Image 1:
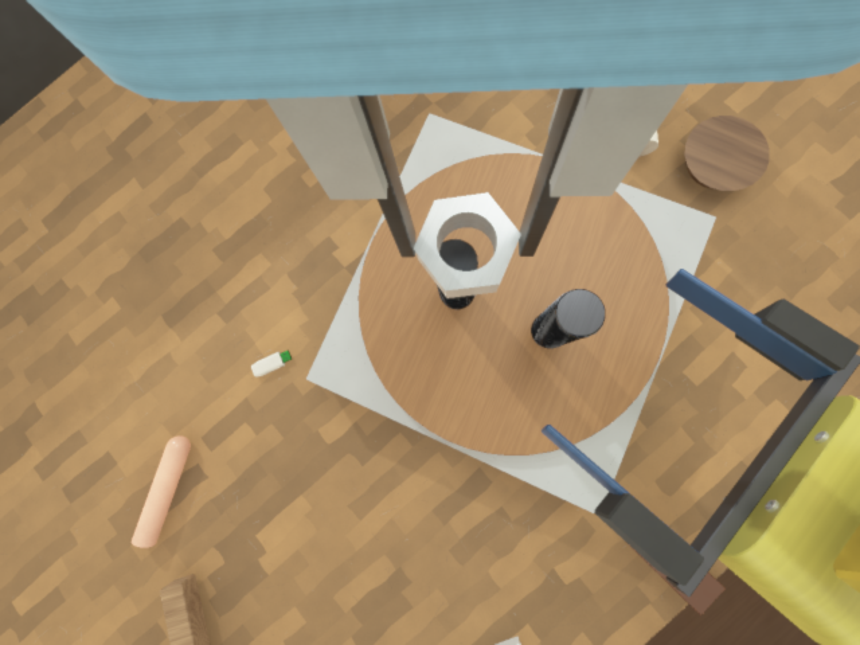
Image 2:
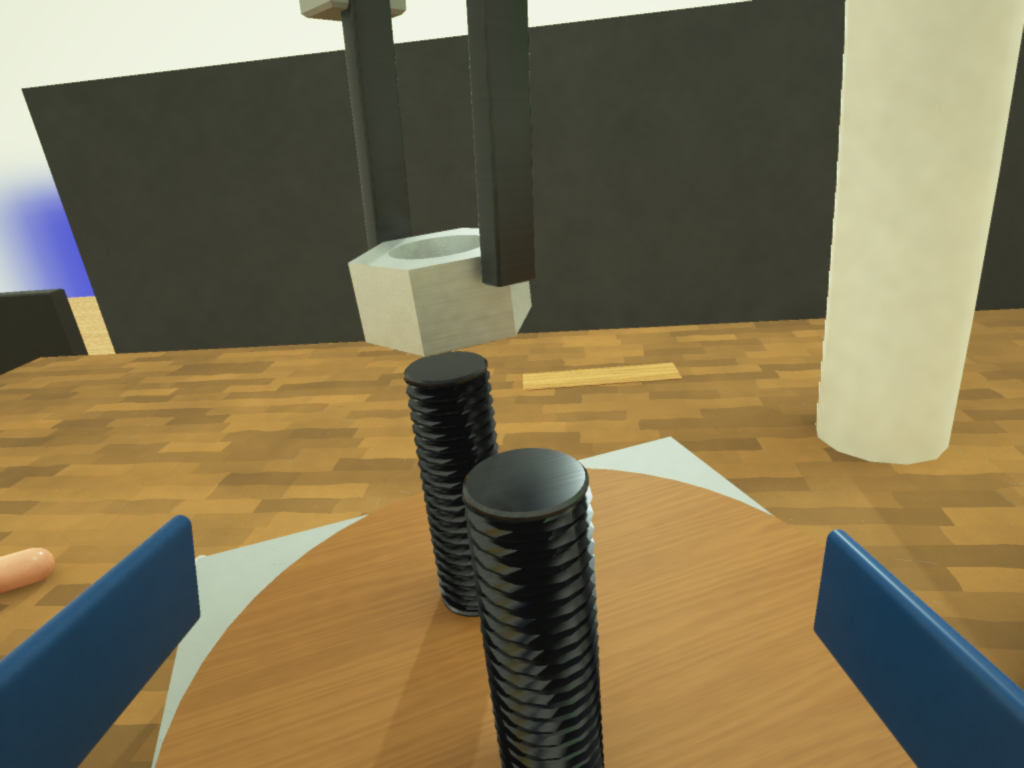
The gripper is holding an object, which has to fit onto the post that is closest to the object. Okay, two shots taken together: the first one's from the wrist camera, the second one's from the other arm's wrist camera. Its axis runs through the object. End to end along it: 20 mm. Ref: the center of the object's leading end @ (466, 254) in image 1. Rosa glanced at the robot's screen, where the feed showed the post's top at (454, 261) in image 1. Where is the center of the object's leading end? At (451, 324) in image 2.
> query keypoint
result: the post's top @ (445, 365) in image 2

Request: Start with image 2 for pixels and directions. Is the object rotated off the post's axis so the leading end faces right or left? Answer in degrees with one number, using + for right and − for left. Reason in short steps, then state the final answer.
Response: Leading end at (451, 324)
20 mm back along its center line: (439, 247)
If it were straight, that would be at (441, 247)
The difference has a component of 2.3 px left
At about 4.07 px/mm, that's 2.3 / 4.07 = 0.6 mm
Its back end leans asin(0.6 / 20) = 2° that way, so its leading end points right
Answer: 2

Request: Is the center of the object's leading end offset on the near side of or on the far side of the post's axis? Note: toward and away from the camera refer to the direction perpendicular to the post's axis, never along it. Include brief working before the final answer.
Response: Image 2: leading end at (451, 324), post at (445, 365)
Image 1: leading end at (466, 254), post at (454, 261)
Let g be the gap along the axis, d the offset away from image 2's camera, and s the offset to the right in image 2
s ≈ 3.1 mm
In image 2 it looks 10.2 mm out along the axis: 0.94 g + 0.35 d = 10.2
In image 1 it looks 5.8 mm across the axis (right is positive): -0.77 d + 0.63 s = 5.8
Solving: g = 12.7 mm, d = -5.0 mm
Answer: Near side

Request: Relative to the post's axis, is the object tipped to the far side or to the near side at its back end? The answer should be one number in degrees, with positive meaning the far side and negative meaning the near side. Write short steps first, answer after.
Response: Leading end at (451, 324)
20 mm back along its center line: (439, 247)
If it were straight, that would be at (441, 247)
The difference has a component of 0.3 px to the near side
At about 0.72 px/mm, that's 0.3 / 0.72 = 0.4 mm
Its back end leans asin(0.4 / 20) = 1° that way, so its leading end points to the far side
Answer: -1

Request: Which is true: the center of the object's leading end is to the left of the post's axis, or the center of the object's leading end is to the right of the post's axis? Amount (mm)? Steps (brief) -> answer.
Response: Leading end at (451, 324), post at (445, 365)
Gap along the axis ≈ 12.8 mm
Pushed straight on, it lands at (457, 370)
Its miss has a component of 11.4 px right
Scale that way ≈ 3.72 px/mm
Offset = 11.4 / 3.72 = 3.1 mm
Answer: Right, 3.1 mm
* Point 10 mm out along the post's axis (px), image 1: (453, 255)
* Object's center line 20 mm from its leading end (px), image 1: (466, 241)
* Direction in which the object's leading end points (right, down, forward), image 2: [0.12, 0.91, 0.40]
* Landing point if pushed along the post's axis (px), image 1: (466, 261)

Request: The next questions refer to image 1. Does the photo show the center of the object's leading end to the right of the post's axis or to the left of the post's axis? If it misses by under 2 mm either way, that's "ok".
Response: Right

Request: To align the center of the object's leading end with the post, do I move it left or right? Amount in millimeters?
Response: Left, 5.8 mm
